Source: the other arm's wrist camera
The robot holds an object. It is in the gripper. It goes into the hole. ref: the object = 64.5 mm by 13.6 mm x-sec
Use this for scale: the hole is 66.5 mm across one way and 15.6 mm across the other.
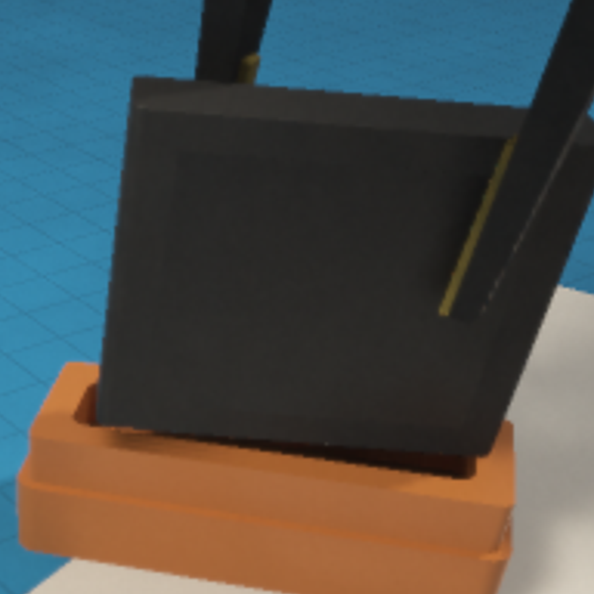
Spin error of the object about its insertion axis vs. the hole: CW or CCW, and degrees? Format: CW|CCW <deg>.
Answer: CCW 13
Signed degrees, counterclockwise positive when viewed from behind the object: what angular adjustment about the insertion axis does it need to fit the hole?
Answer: -13
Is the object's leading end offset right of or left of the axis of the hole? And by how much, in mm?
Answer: 2.8 mm right
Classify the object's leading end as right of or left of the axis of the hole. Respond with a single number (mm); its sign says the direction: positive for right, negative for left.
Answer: 2.8
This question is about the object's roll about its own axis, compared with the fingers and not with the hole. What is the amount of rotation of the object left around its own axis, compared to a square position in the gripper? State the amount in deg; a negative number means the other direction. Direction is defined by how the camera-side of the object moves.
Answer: -28
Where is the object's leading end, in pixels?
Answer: (290, 420)
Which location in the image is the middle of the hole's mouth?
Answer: (271, 427)
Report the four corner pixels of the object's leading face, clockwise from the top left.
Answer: (97, 384), (474, 414), (493, 458), (96, 426)
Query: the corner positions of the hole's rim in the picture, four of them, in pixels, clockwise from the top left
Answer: (90, 379), (477, 432), (476, 482), (68, 423)
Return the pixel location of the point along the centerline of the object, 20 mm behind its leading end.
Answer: (318, 305)
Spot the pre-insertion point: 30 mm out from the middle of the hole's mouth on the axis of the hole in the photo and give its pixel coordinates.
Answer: (300, 250)
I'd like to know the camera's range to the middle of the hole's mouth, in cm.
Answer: 20.3 cm
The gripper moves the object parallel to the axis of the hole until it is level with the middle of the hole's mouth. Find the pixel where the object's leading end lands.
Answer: (288, 432)
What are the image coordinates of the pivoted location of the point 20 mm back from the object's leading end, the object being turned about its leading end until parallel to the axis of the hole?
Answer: (310, 304)
